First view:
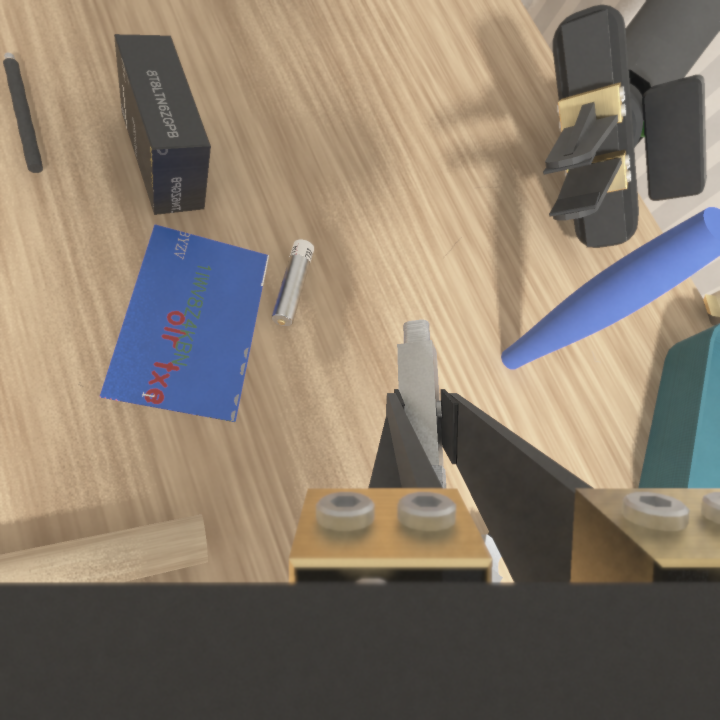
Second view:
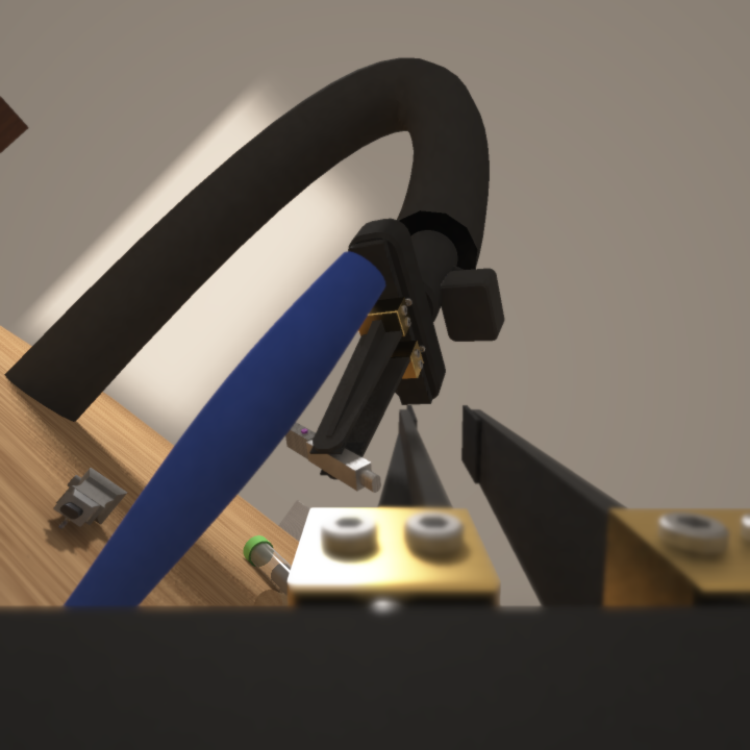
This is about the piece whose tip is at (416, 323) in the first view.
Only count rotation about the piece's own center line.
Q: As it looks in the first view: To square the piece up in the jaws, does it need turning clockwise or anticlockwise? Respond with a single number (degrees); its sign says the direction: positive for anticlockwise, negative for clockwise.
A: -17

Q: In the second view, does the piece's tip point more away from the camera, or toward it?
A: toward

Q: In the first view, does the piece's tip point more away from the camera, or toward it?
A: away
